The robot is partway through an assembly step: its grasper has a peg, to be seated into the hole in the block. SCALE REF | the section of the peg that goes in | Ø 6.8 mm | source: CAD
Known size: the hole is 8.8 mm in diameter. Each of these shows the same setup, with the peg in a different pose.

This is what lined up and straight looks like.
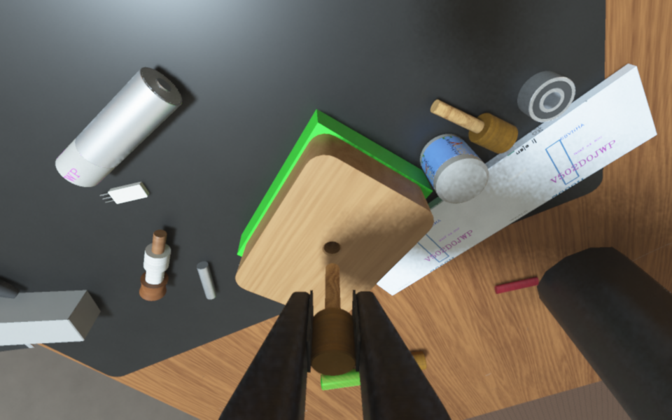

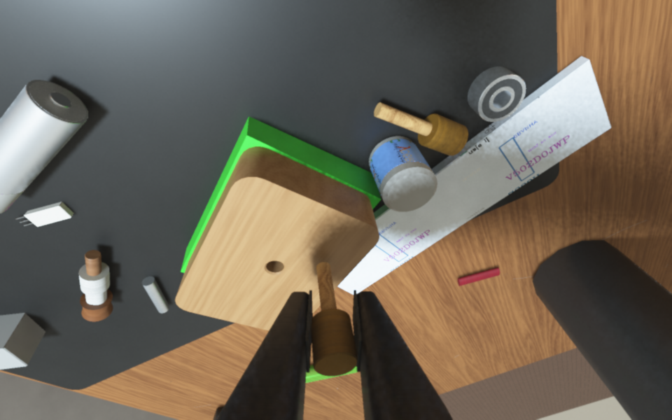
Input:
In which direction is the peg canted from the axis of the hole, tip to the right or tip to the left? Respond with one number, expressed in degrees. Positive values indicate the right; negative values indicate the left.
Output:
-2
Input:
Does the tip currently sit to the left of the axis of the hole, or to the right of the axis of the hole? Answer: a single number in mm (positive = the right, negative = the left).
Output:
23.5
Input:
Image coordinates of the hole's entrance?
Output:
(275, 267)
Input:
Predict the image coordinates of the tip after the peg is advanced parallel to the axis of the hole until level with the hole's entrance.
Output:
(322, 262)

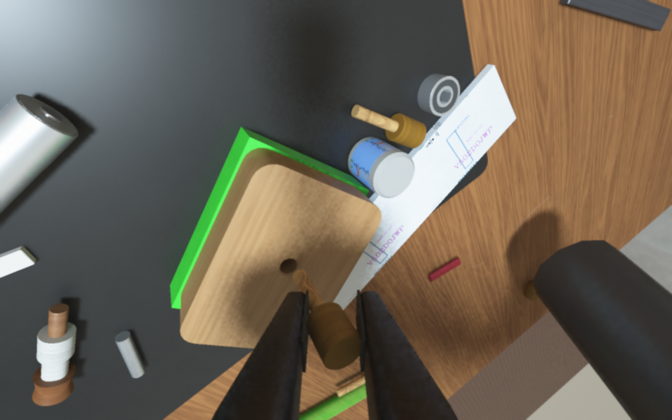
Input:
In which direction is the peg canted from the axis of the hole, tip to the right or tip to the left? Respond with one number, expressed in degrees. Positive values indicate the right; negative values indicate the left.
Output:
-3
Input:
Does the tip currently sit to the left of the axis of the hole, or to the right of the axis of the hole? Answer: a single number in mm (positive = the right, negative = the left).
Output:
2.8
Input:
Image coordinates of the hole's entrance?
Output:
(289, 267)
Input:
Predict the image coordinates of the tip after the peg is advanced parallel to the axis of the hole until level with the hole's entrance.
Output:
(296, 269)

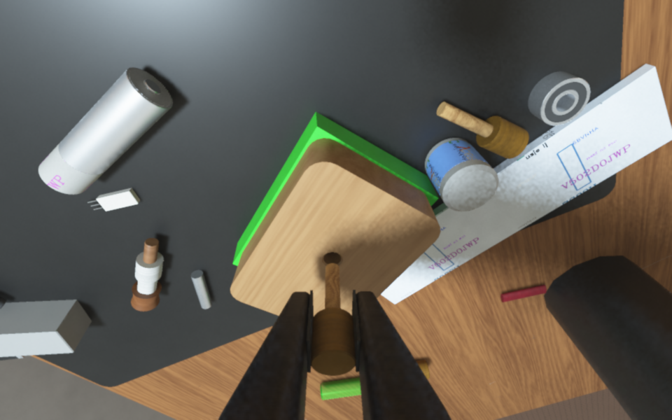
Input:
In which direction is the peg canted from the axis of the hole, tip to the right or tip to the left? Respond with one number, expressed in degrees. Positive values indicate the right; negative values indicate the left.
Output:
0
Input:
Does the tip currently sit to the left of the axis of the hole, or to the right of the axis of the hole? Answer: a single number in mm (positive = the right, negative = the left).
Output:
-0.1
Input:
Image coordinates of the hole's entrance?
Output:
(332, 259)
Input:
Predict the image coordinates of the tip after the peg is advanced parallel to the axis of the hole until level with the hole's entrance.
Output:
(332, 262)

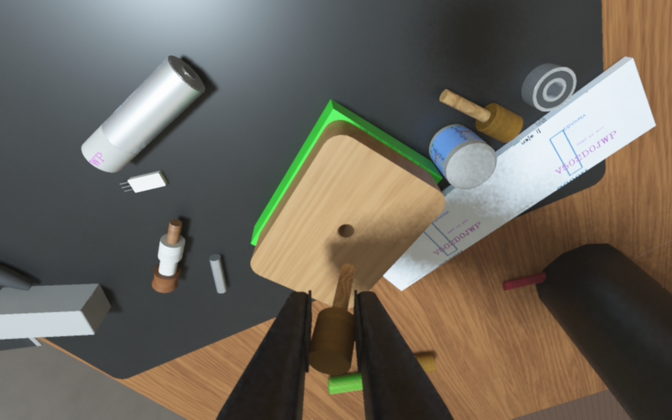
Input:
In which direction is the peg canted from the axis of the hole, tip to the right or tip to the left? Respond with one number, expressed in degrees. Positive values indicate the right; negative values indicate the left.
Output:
12
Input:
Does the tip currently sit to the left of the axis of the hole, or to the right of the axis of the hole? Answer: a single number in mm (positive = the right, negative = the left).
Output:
-0.4
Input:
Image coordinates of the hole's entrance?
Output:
(346, 231)
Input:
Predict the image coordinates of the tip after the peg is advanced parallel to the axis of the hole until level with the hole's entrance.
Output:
(346, 240)

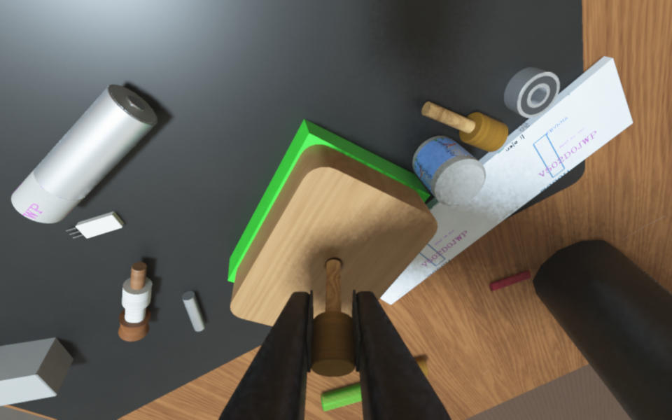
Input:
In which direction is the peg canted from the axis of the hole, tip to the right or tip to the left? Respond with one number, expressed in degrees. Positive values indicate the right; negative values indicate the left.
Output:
9
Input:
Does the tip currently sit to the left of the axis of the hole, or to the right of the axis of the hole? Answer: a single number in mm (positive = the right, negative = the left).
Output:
-0.2
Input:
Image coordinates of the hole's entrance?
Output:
(334, 265)
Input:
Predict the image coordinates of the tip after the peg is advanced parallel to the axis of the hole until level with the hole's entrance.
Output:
(332, 261)
